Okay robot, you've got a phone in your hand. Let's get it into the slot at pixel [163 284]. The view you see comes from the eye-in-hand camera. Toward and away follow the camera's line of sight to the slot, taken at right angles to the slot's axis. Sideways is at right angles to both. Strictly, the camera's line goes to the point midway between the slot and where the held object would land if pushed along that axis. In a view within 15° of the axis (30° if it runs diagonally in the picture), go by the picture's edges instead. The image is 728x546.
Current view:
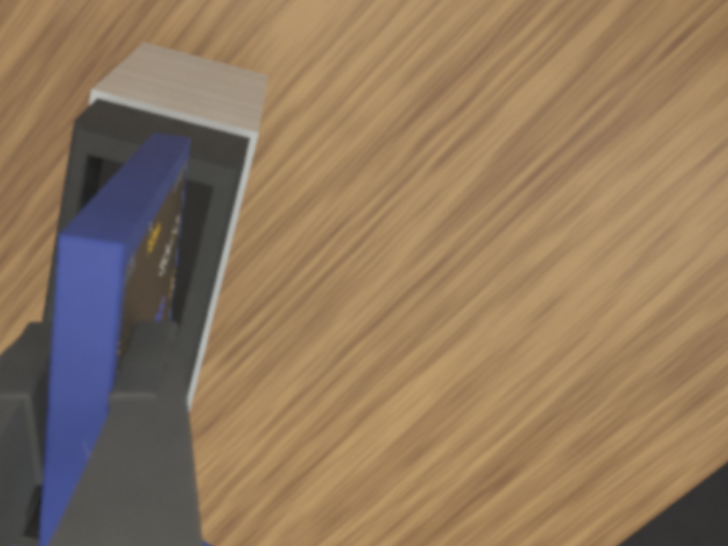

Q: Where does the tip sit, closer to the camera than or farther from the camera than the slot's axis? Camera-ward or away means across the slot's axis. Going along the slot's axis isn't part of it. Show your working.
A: Tip at (161, 244), slot at (163, 284)
Gap along the axis ≈ 16.7 mm
Pushed straight in, it lands at (167, 227)
Its miss has a component of 54.5 px closer to the camera
Scale that way ≈ 3.0 px/mm
Offset = 54.5 / 3.0 = 18.2 mm
Answer: closer
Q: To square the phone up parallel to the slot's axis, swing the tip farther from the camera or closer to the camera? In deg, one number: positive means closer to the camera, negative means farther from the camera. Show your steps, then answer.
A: Tip at (161, 244)
50 mm back along its center line: (138, 292)
If it were straight, that would be at (135, 308)
The difference has a component of 15.9 px closer to the camera
At about 3.73 px/mm, that's 15.9 / 3.73 = 4.3 mm
Its tail end leans asin(4.3 / 50) = 5° that way, so its tip points farther from the camera
Answer: 5
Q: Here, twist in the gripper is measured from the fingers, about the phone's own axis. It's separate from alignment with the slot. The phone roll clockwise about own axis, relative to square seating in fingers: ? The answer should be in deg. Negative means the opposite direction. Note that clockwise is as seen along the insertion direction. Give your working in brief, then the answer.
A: Across its tip, its midline runs from (144, 242) to (177, 246)
Square in the fingers, that would run from (144, 244) to (177, 244)
So it's rolled about 9° clockwise
Answer: 9
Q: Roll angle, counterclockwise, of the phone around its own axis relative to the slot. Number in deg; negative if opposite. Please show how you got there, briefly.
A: Across its tip, its midline runs from (144, 242) to (177, 246)
Matched to the slot, that would run from (145, 240) to (176, 248)
So it's rolled about 6° counterclockwise
Answer: 6
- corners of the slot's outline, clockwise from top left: (160, 174), (211, 187), (166, 383), (119, 372)
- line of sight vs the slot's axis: 22°
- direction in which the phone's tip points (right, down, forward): [0.01, -0.36, 0.93]
